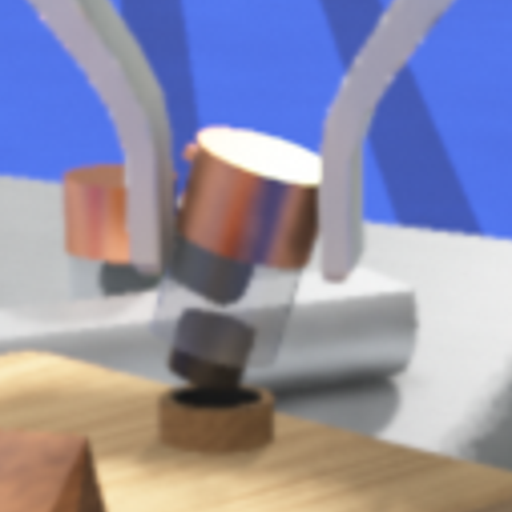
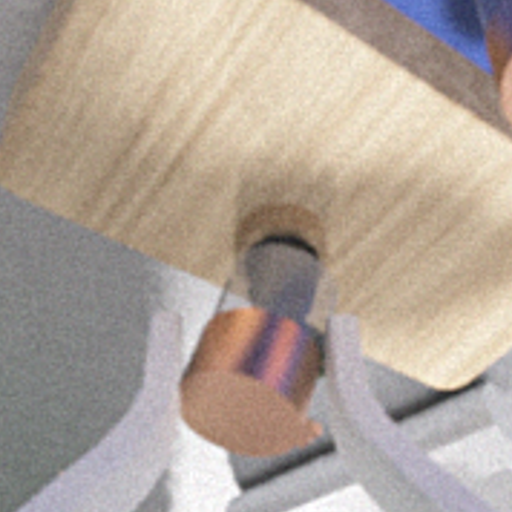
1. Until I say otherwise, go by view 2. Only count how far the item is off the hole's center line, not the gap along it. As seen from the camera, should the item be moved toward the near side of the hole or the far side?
far
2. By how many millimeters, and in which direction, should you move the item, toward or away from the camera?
2.3 mm away from the camera
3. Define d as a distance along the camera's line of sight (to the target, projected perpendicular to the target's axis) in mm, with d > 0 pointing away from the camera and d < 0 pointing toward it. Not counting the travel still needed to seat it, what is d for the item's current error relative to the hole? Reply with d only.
-2.3
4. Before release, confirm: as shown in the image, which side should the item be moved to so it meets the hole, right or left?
Left
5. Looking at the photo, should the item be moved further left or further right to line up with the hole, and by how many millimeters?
Further left, 1.6 mm
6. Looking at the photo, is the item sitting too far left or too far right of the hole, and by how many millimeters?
Too far right, 1.6 mm
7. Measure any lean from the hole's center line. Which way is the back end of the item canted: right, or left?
It's canted left.
